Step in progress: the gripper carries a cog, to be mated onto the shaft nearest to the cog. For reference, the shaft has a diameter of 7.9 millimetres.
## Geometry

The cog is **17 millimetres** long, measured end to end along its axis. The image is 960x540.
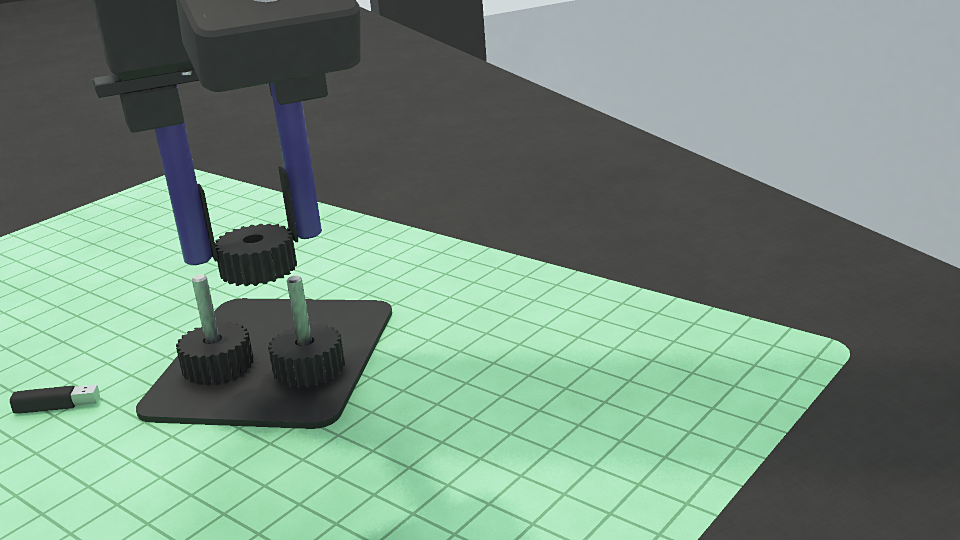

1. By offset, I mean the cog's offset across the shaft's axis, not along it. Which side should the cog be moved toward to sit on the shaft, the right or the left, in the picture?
right
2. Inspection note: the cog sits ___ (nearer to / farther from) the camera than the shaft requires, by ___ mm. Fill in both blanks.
Nearer to, 2.7 mm
